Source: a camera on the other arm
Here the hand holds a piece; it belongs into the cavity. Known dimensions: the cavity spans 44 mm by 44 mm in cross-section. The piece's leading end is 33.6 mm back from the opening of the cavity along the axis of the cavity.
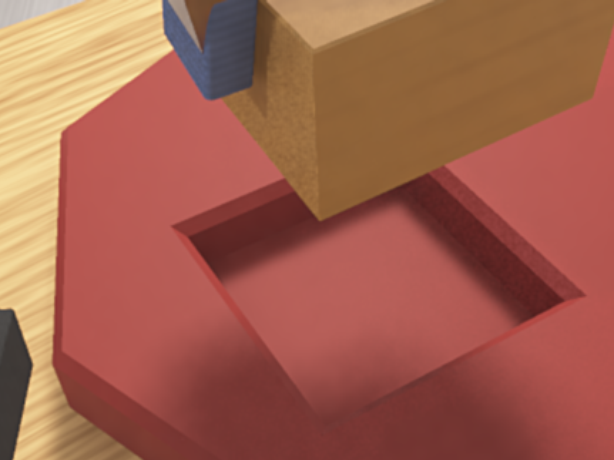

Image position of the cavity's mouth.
(368,259)
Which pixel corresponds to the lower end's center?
(374,74)
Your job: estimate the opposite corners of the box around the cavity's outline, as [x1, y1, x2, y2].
[185, 137, 568, 418]
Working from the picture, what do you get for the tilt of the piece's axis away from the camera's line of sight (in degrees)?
52.9°
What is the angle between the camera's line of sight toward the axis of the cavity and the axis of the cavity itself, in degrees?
43.0°
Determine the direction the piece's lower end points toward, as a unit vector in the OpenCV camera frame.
[0.09, 0.58, 0.81]
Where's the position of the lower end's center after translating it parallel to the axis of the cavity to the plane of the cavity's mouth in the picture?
(361,251)
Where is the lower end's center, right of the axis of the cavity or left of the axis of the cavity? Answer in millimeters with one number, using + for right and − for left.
-1.2
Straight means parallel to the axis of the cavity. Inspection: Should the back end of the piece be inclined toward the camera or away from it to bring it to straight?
The back end should be inclined 2.2° away from the camera.
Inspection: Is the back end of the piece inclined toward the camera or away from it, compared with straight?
The back end is inclined 2.2° toward the camera.
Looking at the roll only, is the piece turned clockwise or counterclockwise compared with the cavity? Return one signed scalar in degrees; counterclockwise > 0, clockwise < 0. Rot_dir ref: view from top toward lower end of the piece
-2.3
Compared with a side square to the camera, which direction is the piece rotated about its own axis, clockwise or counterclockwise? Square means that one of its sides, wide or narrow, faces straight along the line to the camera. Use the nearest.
Counterclockwise
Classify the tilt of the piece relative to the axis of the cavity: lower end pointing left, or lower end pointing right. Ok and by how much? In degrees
Right, 2.3°
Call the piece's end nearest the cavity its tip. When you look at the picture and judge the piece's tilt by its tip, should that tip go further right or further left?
The tip should go further left.
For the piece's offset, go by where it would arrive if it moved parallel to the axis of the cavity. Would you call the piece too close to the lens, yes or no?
No
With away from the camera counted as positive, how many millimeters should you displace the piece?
-1.7 mm
